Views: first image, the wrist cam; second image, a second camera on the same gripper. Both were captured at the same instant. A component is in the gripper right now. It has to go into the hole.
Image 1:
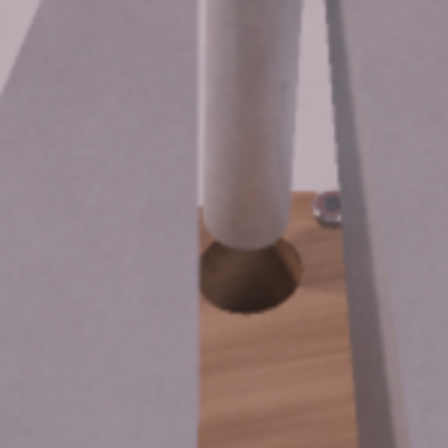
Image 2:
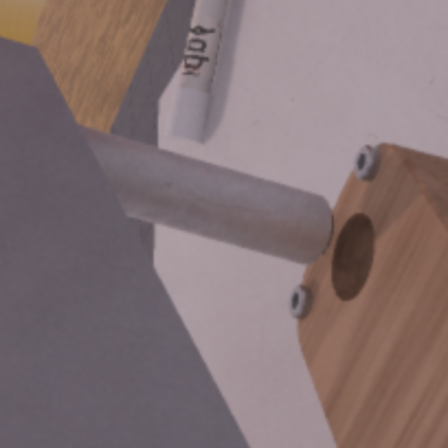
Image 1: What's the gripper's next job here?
Swing the component's tail end 5° left and 6° away from the camera, pivoting on its tip. Shift the component 3.6 mm toward the camera. Then guide it straight in.
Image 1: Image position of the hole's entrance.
[248, 270]
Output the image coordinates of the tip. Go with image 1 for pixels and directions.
[246, 219]
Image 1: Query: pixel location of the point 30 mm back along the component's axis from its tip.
[252, 38]
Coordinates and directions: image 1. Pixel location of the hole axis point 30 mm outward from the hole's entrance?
[229, 75]
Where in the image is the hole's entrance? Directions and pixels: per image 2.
[352, 256]
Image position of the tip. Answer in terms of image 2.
[317, 231]
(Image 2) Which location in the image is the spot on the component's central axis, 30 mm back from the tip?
[133, 178]
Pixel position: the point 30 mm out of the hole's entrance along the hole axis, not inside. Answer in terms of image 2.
[155, 204]
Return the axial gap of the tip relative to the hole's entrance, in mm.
4.6 mm
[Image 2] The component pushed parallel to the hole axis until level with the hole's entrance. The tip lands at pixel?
[347, 239]
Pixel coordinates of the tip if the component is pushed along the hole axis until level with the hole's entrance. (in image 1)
[248, 248]
